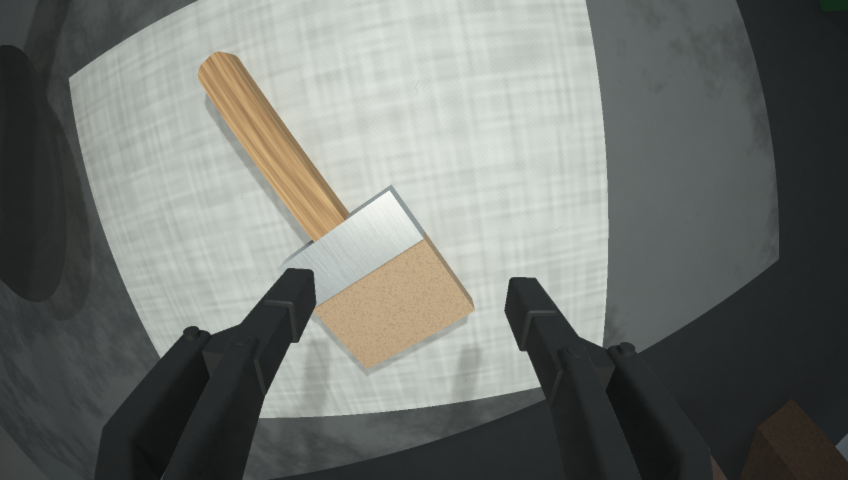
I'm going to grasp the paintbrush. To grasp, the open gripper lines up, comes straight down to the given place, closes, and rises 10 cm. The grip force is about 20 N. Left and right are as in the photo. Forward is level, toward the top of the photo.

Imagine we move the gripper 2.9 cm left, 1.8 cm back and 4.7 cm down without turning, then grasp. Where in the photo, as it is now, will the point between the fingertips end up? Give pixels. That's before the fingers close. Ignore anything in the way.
(353, 279)

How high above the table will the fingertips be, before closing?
0.6 cm

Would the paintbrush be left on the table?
Yes.
